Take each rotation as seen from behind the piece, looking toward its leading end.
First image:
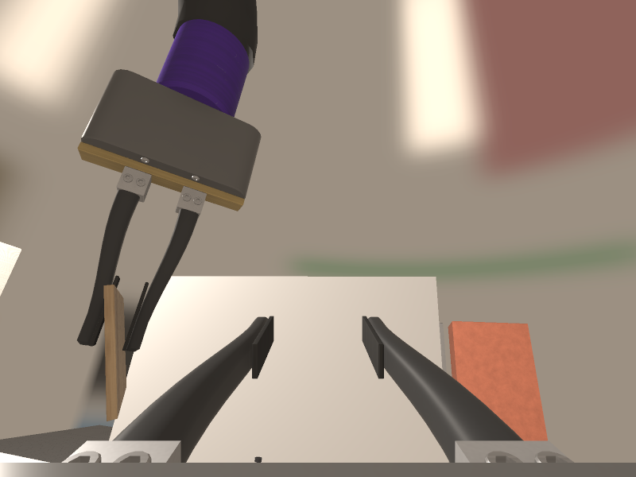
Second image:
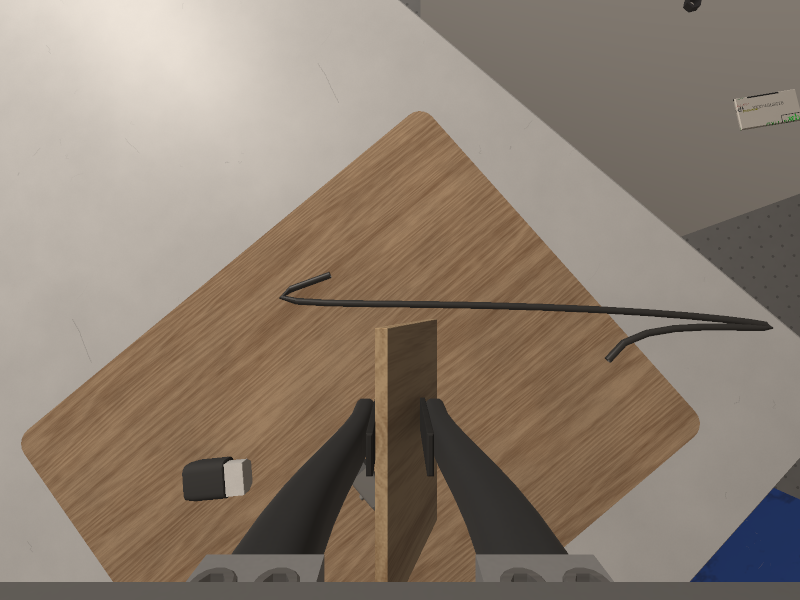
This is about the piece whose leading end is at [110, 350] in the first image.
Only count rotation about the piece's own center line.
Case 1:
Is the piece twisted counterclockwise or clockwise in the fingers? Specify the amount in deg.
19° clockwise
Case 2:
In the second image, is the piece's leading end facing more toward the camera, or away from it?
away
